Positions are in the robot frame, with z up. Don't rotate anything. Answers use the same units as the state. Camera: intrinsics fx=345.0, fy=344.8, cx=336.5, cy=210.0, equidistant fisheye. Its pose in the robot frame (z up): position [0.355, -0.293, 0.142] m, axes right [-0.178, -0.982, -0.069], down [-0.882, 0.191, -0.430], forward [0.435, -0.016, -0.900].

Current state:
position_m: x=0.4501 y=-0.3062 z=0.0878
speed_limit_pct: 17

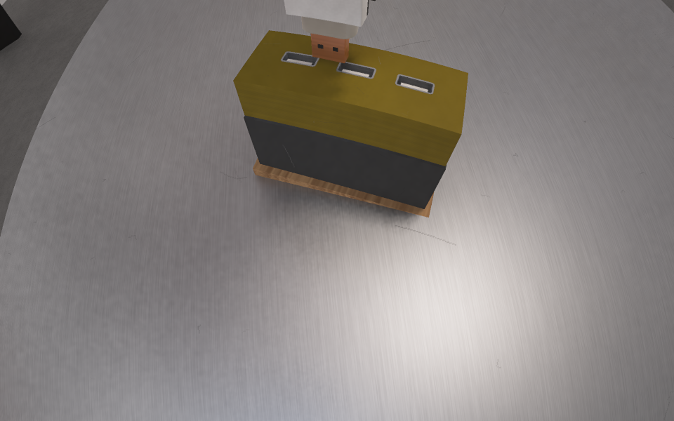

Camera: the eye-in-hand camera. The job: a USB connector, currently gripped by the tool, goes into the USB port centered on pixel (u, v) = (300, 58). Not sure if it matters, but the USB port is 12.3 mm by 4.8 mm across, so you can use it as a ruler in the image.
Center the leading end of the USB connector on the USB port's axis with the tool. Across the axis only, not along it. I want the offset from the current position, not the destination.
x=0.0053 y=0.0103 z=0.0008
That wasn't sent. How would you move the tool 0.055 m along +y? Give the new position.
x=0.4501 y=-0.2512 z=0.0878
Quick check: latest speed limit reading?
17%
